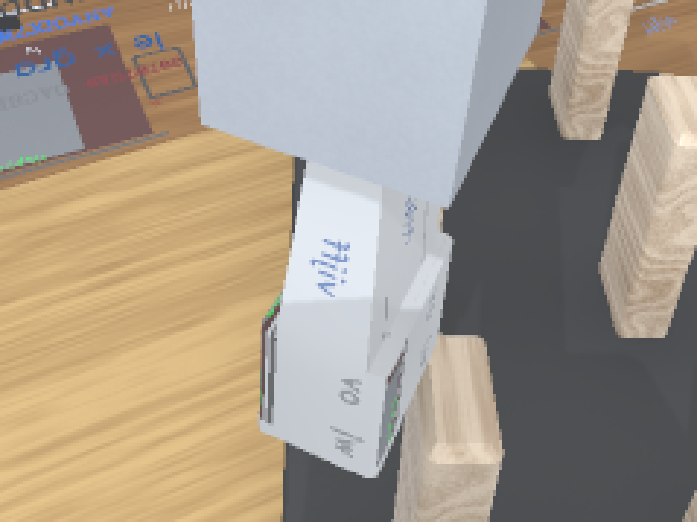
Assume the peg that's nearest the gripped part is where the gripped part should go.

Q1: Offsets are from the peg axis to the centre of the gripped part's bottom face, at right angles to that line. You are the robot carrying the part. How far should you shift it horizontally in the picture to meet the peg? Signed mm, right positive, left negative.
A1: +16.2 mm
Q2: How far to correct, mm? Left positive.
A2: -16.2 mm
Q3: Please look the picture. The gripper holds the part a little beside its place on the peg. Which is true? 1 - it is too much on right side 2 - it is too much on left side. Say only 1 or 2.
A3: 2
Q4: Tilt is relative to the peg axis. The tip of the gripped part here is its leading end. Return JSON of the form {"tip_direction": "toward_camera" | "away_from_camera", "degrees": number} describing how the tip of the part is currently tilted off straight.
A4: {"tip_direction": "toward_camera", "degrees": 5}
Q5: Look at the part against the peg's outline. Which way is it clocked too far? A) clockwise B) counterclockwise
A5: A
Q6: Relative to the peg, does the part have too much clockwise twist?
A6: Yes.
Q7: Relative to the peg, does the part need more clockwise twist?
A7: No.
